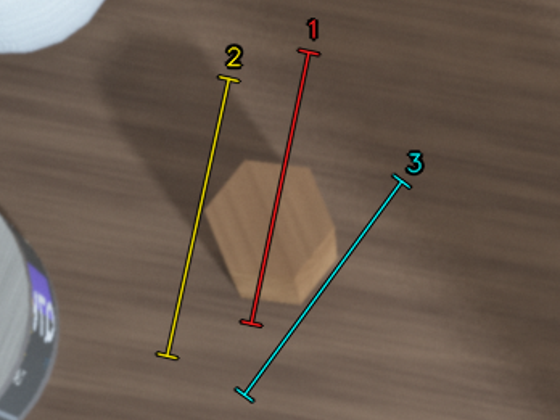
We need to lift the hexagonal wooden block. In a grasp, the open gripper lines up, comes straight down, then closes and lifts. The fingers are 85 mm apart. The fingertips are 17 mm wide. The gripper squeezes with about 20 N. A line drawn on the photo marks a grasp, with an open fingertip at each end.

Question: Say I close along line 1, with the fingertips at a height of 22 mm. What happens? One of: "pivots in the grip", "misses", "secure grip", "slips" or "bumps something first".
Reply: secure grip
